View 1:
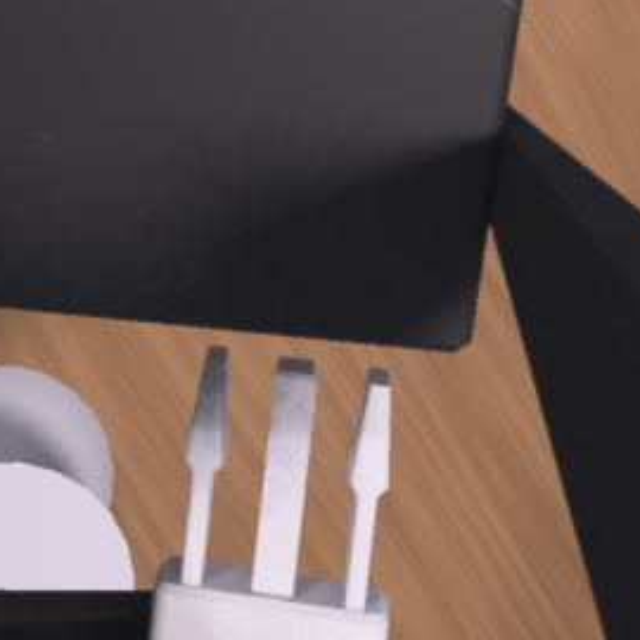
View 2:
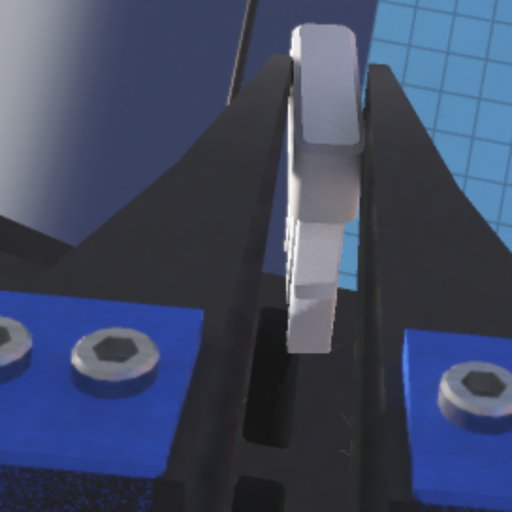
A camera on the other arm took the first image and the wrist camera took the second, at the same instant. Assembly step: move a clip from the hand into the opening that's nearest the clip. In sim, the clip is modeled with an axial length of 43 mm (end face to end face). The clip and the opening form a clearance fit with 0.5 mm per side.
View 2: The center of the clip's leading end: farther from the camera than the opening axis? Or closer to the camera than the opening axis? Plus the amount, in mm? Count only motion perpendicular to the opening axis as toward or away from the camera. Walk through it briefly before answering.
View 2: tip at [306, 294], opening at [274, 373]
View 1: tip at [297, 365], opening at [266, 273]
Let g be the gap along the axis, d the offset away from view 2's camera, and s the offset to the right in view 2
s ≈ 1.2 mm
In view 2 it looks 13.0 mm out along the axis: 0.65 g + 0.76 d = 13.0
In view 1 it looks 10.9 mm out along the axis: 0.91 g - 0.09 d - 0.4 s = 10.9
Solving: g = 13.1 mm, d = 5.9 mm
Answer: Farther, 5.9 mm
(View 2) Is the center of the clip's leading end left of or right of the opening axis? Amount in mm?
Right, 1.2 mm
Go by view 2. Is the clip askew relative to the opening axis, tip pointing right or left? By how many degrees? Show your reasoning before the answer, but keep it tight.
Tip at [306, 294]
30 mm back along its center line: [320, 152]
If it were straight, that would be at [349, 156]
The difference has a component of 28.8 px left
At about 6.64 px/mm, that's 28.8 / 6.64 = 4.3 mm
Its rear end leans asin(4.3 / 30) = 8° that way, so its tip points right
Answer: Right, 8°
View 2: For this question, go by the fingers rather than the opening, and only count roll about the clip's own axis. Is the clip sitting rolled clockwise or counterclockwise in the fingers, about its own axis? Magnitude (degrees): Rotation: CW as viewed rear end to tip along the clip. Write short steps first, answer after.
Across its tip, its midline runs from [286, 294] to [326, 294]
Square in the fingers, that would run from [286, 292] to [326, 296]
So it's rolled about 6° counterclockwise
Answer: Counterclockwise, 6°
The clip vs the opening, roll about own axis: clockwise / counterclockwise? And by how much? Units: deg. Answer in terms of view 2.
Counterclockwise, 6°
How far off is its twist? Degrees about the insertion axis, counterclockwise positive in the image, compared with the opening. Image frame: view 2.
+6
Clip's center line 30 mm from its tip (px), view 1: [272, 590]
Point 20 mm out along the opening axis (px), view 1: [249, 417]
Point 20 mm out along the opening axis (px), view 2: [300, 288]
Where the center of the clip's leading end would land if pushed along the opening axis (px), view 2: [289, 348]
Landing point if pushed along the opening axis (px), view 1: [309, 271]
